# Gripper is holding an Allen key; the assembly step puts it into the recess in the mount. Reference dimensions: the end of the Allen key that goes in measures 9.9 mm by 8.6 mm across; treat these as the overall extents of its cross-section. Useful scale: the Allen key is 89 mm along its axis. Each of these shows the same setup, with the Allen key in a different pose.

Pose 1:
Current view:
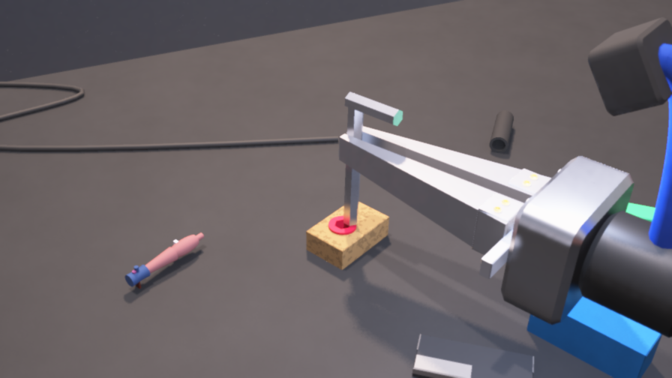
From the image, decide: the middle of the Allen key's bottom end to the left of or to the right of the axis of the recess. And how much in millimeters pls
5 mm right
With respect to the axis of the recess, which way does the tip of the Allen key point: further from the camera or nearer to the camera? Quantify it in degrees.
2° nearer
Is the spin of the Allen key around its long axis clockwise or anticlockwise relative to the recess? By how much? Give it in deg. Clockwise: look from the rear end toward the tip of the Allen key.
1° anticlockwise

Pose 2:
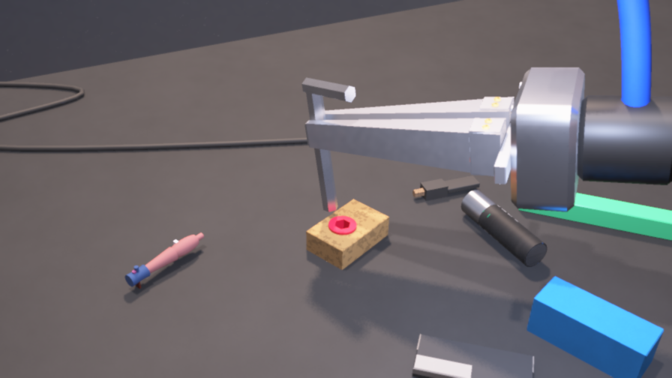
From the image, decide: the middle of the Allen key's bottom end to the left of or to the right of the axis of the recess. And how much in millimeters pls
8 mm left
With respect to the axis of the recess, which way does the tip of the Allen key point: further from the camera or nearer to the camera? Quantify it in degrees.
7° nearer
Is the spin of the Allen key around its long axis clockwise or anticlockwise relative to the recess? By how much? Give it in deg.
2° clockwise

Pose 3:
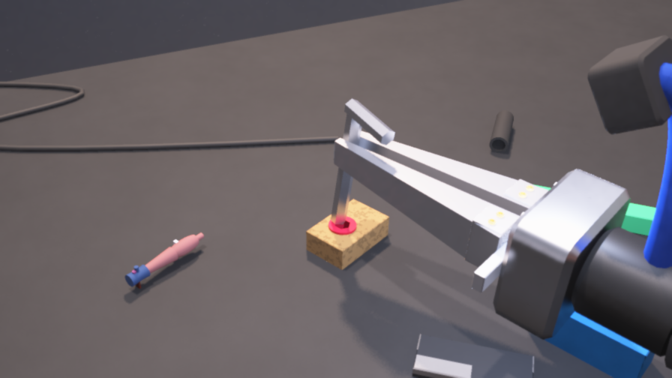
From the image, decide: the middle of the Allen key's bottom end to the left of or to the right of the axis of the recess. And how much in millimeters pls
3 mm left
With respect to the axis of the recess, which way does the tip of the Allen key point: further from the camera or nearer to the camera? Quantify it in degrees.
5° further
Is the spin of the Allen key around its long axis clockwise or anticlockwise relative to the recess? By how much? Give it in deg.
14° clockwise

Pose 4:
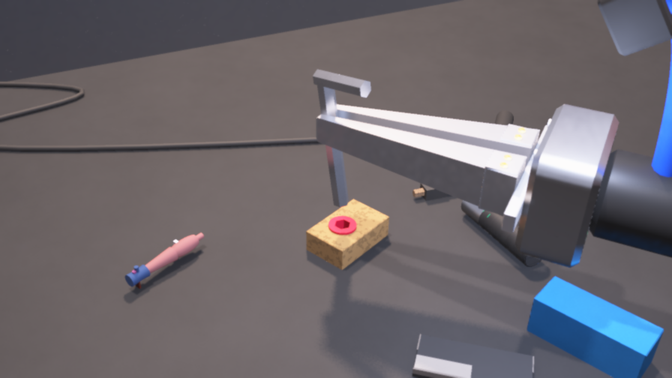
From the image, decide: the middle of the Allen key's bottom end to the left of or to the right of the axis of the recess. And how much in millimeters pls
1 mm left
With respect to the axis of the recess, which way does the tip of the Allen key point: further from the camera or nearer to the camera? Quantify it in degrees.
2° nearer
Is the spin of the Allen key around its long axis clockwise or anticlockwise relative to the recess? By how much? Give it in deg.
0°

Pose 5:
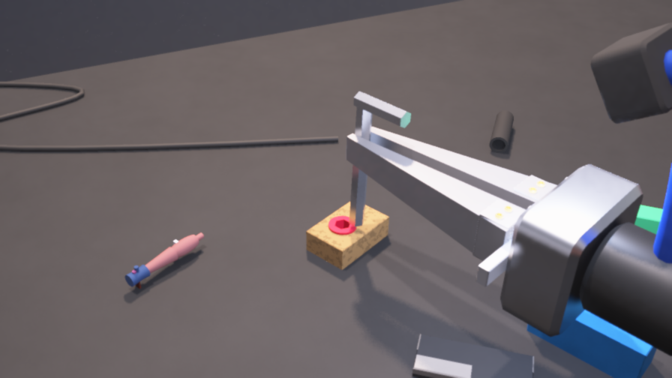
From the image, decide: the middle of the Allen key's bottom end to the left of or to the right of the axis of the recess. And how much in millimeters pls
9 mm right
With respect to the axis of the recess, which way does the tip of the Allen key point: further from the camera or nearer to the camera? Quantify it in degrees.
2° nearer
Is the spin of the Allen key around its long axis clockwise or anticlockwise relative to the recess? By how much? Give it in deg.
3° clockwise

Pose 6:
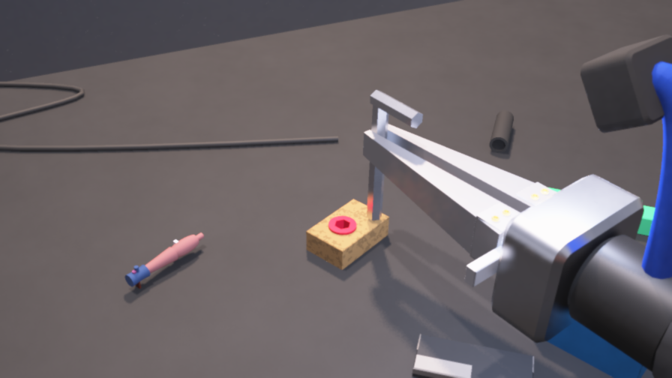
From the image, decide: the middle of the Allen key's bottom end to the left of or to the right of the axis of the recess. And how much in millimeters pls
20 mm right
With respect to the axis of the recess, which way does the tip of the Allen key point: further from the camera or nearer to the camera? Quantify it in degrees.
0°
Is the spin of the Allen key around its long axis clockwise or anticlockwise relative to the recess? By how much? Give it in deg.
11° clockwise

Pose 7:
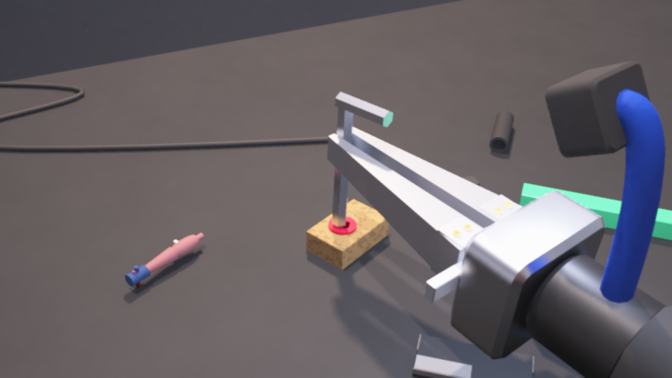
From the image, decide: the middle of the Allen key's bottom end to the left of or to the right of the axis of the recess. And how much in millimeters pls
2 mm left
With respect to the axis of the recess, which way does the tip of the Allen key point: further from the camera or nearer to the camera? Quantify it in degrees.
2° nearer
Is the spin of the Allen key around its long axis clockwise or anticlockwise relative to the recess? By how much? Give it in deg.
0°

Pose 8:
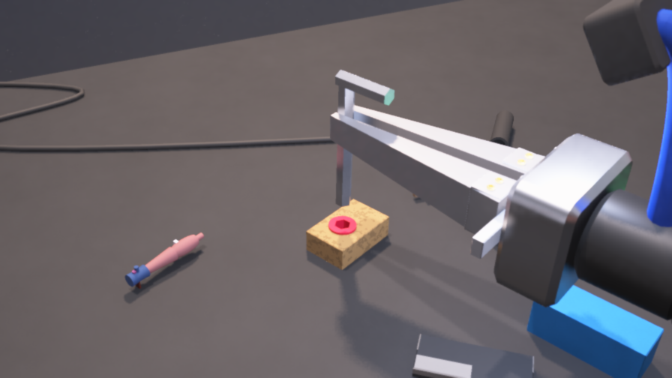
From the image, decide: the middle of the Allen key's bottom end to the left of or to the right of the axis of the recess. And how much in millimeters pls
0 mm
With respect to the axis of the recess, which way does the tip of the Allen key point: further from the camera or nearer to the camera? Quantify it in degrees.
0°
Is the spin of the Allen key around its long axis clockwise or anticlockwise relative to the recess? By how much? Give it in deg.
0°
